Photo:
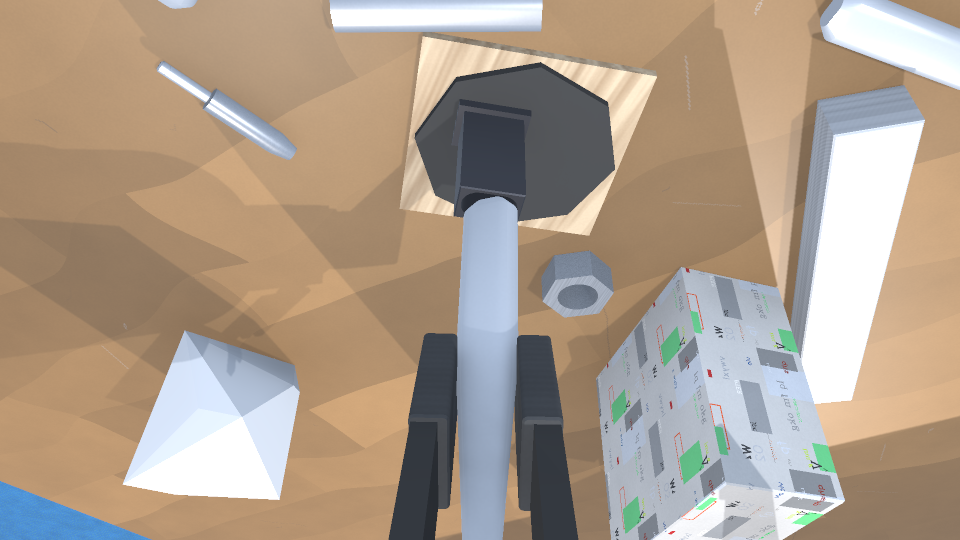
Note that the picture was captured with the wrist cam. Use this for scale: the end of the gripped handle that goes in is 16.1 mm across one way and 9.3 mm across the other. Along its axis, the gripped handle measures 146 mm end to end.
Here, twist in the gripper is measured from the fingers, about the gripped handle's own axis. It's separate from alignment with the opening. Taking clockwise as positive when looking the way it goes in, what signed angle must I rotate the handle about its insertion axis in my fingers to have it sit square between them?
18°
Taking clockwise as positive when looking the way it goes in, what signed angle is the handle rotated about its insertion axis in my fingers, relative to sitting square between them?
-18°
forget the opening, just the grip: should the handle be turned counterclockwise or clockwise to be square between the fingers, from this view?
clockwise
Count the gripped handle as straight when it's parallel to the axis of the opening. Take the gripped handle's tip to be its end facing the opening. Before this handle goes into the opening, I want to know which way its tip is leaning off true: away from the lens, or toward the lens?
Toward the lens
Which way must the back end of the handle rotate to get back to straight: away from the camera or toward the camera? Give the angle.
Toward the camera, 3°
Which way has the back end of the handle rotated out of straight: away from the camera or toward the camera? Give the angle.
Away from the camera, 3°
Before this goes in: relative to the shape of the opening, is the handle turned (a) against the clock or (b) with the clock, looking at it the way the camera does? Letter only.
a
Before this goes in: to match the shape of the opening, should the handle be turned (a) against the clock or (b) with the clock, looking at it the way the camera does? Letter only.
b
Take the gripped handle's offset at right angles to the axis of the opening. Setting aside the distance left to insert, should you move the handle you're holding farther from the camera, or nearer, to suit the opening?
Farther
